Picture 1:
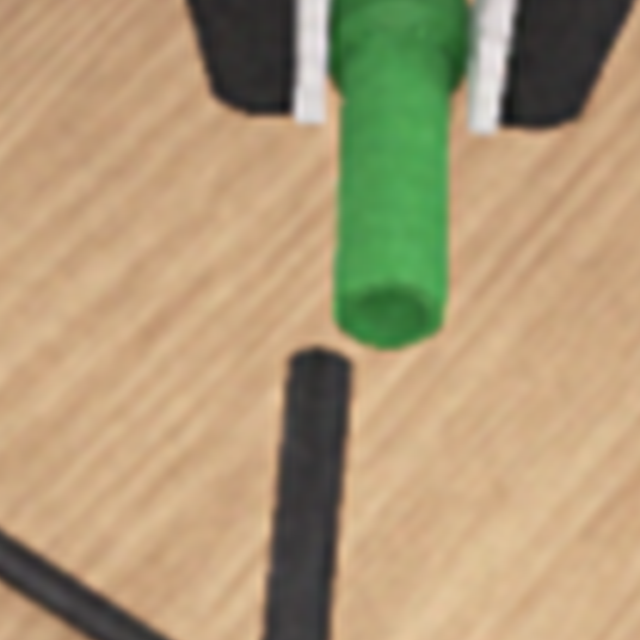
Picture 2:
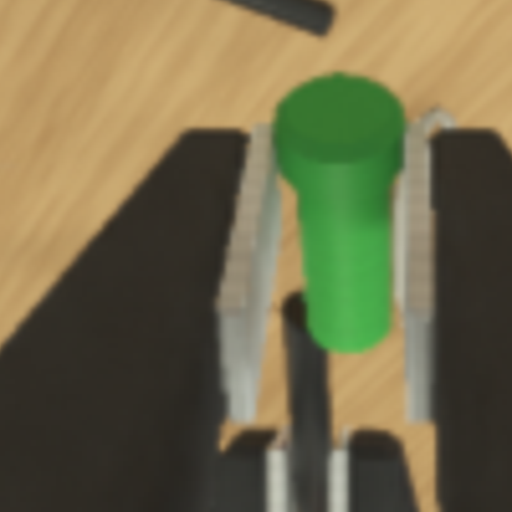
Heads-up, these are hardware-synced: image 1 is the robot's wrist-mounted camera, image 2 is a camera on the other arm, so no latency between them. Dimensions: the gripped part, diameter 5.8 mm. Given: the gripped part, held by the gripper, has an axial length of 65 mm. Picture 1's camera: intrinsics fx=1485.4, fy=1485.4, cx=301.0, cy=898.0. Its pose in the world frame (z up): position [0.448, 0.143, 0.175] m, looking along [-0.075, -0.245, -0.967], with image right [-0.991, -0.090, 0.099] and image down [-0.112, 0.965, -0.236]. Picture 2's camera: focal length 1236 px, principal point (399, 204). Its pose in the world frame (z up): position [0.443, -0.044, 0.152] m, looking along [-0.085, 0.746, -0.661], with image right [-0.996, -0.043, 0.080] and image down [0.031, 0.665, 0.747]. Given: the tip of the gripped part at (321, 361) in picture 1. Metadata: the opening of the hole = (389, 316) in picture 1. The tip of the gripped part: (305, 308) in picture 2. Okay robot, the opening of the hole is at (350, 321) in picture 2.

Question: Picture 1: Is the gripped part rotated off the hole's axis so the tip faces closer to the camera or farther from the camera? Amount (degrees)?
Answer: closer, 7.6 degrees

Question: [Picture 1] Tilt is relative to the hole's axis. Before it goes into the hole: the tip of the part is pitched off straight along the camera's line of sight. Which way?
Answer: Toward the lens

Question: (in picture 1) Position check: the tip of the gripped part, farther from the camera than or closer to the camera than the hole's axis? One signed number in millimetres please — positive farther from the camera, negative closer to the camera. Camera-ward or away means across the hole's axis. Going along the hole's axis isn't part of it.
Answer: 3.3
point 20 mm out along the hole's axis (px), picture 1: (382, 537)
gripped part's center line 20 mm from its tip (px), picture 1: (299, 592)
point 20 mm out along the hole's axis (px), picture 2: (355, 422)
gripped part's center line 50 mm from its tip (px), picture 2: (313, 484)
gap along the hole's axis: 2.0 mm
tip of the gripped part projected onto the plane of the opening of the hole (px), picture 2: (304, 297)
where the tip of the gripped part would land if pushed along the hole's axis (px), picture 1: (322, 341)

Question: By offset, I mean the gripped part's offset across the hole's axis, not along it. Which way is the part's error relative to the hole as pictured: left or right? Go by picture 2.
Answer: Left

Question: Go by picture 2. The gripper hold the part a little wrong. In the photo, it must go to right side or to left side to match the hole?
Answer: Right side
